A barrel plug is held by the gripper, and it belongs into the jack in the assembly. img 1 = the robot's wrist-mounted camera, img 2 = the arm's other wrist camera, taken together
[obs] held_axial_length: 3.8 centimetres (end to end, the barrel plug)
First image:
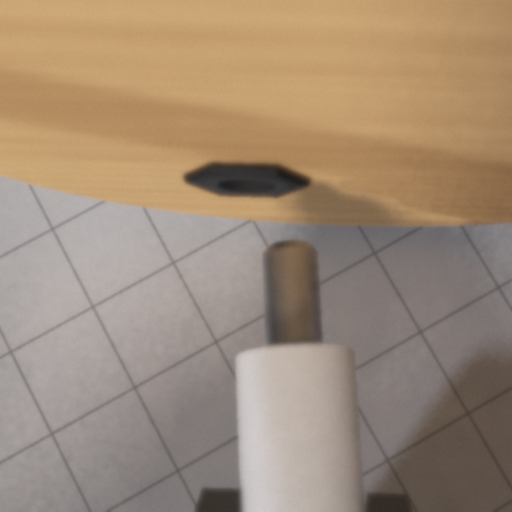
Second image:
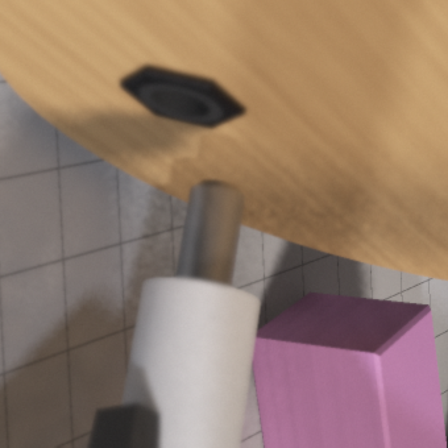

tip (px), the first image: (289, 245)
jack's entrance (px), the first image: (246, 185)
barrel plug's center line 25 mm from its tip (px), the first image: (302, 504)
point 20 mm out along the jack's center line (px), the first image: (238, 380)
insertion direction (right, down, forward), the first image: [0.03, -0.96, 0.27]
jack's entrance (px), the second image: (180, 103)
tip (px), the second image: (218, 185)
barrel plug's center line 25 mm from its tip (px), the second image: (177, 440)
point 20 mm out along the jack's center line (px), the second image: (125, 291)
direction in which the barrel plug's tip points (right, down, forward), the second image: [0.16, -0.92, 0.35]
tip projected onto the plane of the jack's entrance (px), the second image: (235, 123)
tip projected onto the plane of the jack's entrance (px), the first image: (291, 178)

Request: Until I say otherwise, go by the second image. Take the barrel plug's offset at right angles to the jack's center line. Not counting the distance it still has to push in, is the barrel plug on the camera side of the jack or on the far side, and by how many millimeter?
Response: On the far side, 1.4 mm.

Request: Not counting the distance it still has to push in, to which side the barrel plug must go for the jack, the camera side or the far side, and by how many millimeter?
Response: To the camera side, 1.4 mm.

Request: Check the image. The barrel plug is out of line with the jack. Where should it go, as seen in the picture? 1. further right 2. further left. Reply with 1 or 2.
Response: 2

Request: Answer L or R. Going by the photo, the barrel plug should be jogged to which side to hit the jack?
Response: L

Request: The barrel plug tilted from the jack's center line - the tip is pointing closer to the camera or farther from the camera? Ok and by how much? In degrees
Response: closer, 1.4 degrees
